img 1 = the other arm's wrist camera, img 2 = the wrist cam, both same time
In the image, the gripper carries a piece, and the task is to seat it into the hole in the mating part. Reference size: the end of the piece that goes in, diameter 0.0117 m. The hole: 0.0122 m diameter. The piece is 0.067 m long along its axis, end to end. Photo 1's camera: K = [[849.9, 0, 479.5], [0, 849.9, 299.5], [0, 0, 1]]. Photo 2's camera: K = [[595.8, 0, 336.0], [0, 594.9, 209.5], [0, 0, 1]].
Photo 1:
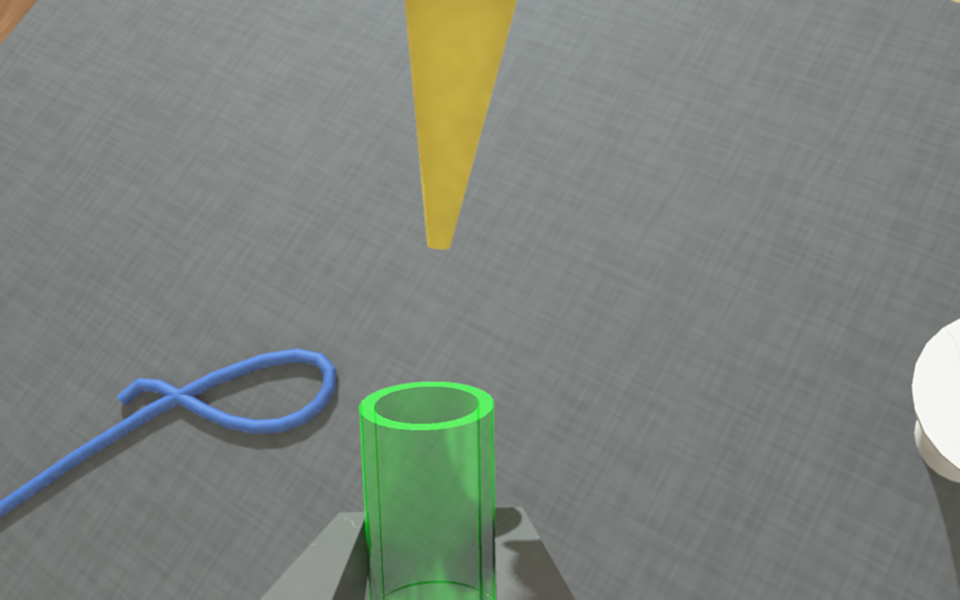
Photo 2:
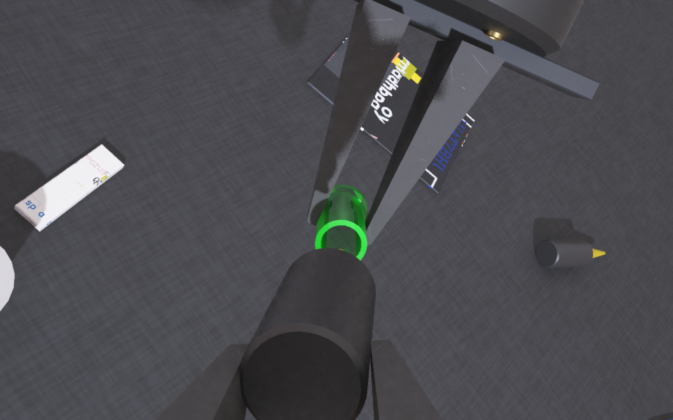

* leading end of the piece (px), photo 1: (438, 246)
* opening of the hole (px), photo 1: (426, 404)
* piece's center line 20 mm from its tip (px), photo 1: (455, 48)
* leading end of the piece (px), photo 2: (340, 253)
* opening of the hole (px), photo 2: (341, 244)
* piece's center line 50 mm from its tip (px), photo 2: (315, 337)
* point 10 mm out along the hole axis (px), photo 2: (340, 257)
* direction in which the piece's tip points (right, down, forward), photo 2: [0.10, -0.24, 0.97]
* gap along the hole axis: 19.3 mm
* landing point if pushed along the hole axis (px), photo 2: (340, 227)
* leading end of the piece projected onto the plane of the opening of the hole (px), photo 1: (443, 419)
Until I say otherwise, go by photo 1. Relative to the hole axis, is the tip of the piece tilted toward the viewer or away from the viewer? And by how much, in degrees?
away, 3 deg
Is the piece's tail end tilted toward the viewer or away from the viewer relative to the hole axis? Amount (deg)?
toward, 3 deg
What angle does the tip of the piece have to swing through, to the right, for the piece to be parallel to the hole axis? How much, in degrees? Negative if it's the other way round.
6
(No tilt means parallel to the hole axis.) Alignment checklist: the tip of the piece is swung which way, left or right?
left
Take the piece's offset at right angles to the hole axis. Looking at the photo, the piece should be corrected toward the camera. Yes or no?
No
